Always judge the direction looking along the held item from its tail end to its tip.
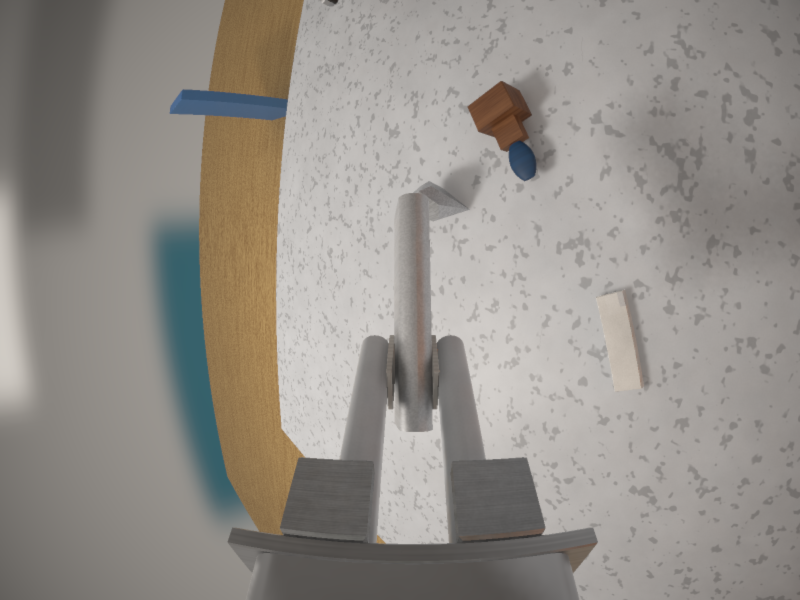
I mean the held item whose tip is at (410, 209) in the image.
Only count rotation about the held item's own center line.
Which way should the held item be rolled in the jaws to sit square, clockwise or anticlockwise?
anticlockwise
